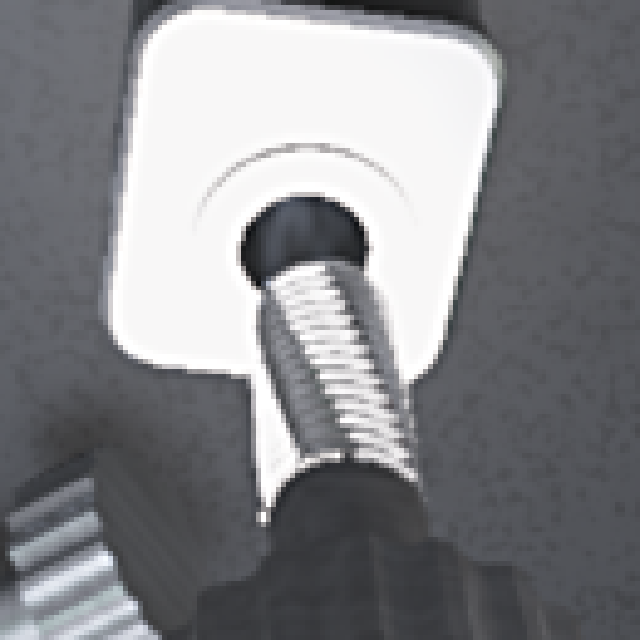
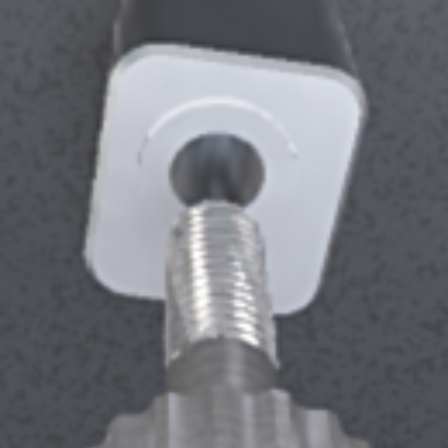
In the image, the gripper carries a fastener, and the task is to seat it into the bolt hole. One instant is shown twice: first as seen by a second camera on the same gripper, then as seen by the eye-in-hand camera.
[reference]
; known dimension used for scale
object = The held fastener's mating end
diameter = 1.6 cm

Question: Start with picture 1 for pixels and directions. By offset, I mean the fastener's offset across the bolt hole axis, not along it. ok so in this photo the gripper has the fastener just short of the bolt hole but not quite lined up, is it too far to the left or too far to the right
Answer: too far to the right

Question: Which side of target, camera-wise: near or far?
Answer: Near.

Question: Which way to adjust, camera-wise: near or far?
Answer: Far.

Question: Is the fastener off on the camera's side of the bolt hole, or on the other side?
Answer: the camera's side
